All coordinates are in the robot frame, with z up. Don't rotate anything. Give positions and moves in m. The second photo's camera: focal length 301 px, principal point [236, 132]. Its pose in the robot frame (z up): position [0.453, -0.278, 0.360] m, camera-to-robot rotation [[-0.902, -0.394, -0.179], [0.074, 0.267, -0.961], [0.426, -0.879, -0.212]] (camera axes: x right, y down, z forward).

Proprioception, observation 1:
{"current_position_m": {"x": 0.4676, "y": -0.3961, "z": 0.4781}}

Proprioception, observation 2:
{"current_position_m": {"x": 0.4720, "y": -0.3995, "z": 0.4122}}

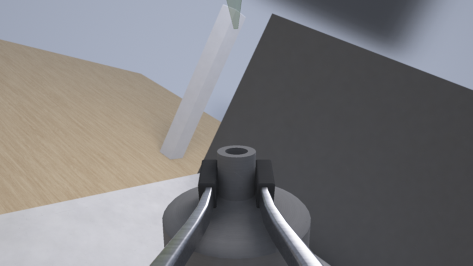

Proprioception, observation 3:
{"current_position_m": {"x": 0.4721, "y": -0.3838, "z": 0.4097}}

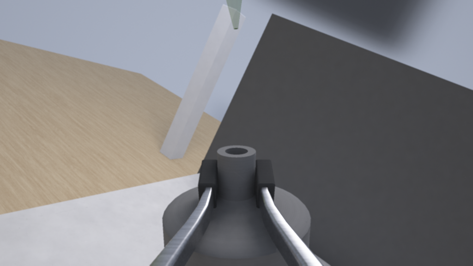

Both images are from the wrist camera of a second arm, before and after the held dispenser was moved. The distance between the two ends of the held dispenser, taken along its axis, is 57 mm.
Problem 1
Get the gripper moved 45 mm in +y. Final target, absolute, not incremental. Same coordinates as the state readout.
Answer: {"x": 0.4721, "y": -0.3388, "z": 0.4097}
